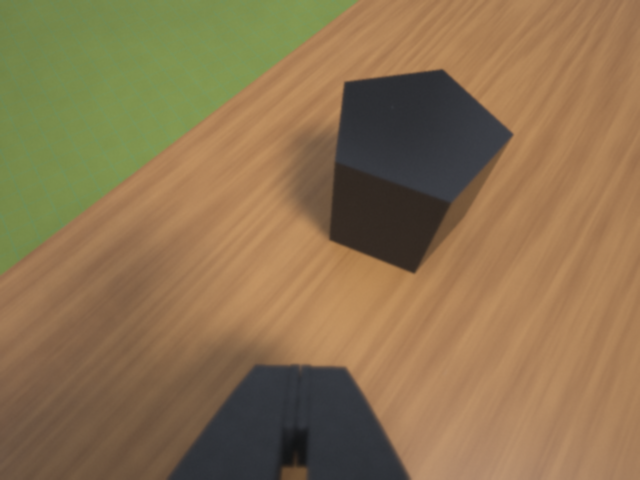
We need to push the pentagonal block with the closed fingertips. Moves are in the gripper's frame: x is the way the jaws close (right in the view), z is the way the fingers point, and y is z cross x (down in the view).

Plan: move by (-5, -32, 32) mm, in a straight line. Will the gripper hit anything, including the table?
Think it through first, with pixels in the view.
Path of the gripper's tip: (300, 381) to (290, 203)
Height above the table: 39 mm to 39 mm
Nothing is in the way.
Answer: No
